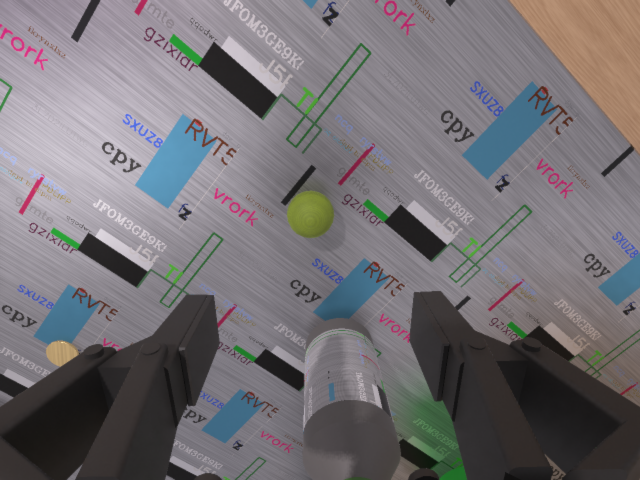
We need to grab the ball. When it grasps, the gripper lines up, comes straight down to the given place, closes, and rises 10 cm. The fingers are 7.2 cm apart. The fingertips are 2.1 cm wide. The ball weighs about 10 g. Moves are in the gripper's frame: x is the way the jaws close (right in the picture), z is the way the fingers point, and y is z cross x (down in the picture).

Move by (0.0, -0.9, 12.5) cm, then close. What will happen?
It's held firmly, and lifts cleanly.

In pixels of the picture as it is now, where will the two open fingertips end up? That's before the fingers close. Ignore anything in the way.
(261, 206) and (365, 205)

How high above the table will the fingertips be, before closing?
1.0 cm
